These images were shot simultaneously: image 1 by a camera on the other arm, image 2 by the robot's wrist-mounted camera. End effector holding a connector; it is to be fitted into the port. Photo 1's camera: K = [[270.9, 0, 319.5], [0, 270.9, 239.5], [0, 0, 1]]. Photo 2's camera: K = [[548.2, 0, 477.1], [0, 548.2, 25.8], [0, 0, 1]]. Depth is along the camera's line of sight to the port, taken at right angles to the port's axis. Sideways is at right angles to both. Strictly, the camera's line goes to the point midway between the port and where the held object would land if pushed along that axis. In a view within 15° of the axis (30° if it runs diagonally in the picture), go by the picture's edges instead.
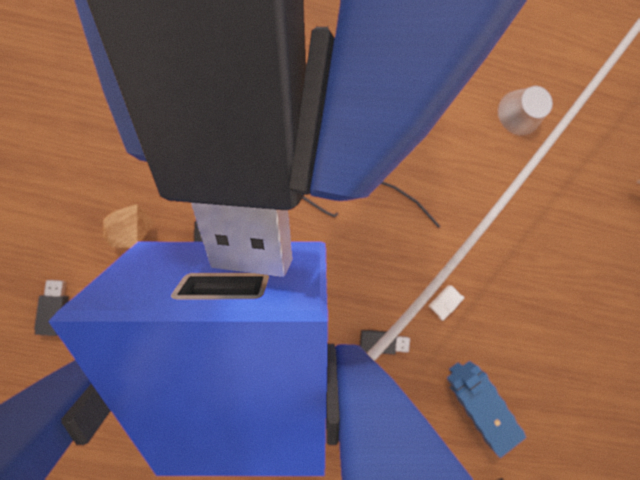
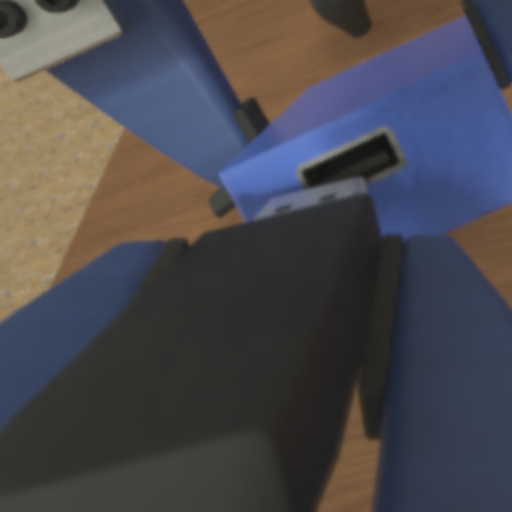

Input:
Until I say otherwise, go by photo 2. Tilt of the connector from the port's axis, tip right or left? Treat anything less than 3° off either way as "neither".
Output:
neither

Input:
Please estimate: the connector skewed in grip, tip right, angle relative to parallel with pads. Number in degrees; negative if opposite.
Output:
-2

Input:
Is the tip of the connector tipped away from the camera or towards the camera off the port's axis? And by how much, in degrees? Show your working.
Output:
If it were straight, the connector would be seen about 27° from end-on
It's seen about 24° from end-on
Its rear end leans 27 - 24 = 3° towards the camera, so its tip points away from the camera
So: away, 3°

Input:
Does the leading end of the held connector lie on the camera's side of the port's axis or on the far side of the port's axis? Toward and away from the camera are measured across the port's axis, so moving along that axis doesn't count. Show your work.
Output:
Photo 2: tip at (321,203), port at (351,166)
Photo 1: tip at (252,264), port at (222,285)
Let g be the gap along the axis, d the offset away from photo 2's camera, and s the offset to the right in photo 2
s ≈ -1.5 mm
In photo 2 it looks 5.4 mm out along the axis: 0.39 g + 0.92 d + 0.02 s = 5.4
In photo 1 it looks 2.1 mm out along the axis: 0.8 g + 0.16 d + 0.58 s = 2.1
Solving: g = 2.8 mm, d = 4.7 mm
So: far side

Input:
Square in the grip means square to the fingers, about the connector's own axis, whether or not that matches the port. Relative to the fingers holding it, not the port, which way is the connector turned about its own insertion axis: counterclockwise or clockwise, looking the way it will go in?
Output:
Counterclockwise

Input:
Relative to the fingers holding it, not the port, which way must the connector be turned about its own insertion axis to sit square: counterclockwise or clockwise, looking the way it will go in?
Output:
Clockwise

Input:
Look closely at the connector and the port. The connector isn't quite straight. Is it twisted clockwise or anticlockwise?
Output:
clockwise

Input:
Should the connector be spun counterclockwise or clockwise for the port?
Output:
Counterclockwise
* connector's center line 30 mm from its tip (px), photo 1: (204,19)
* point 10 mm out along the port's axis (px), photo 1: (209,228)
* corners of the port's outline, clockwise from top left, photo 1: (189,276), (264,276), (258,295), (175,295)
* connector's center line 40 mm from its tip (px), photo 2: (152,477)
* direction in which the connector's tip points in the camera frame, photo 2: [-0.05, -0.05, 1.00]
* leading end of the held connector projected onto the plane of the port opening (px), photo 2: (325,194)
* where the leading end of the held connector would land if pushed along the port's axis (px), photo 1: (254,277)
